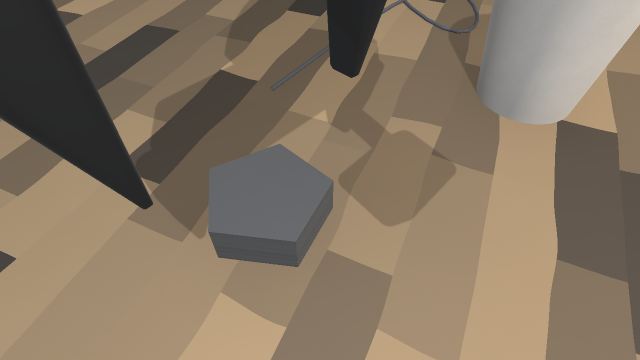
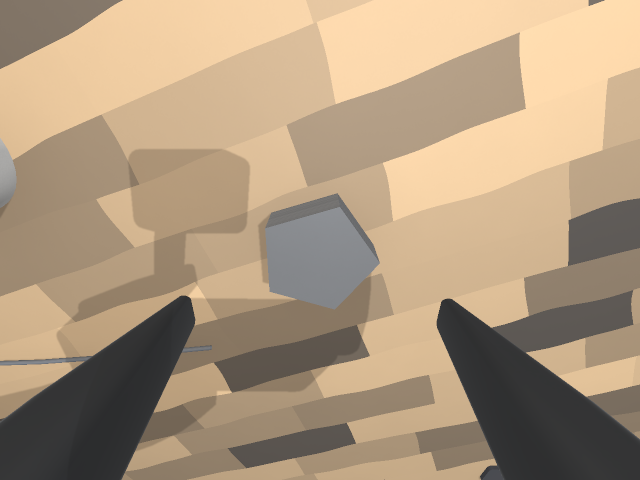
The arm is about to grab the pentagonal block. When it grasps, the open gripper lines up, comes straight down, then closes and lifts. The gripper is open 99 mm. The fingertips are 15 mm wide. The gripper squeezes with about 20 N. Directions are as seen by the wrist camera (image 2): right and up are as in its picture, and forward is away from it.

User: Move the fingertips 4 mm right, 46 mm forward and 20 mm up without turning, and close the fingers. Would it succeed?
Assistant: Yes
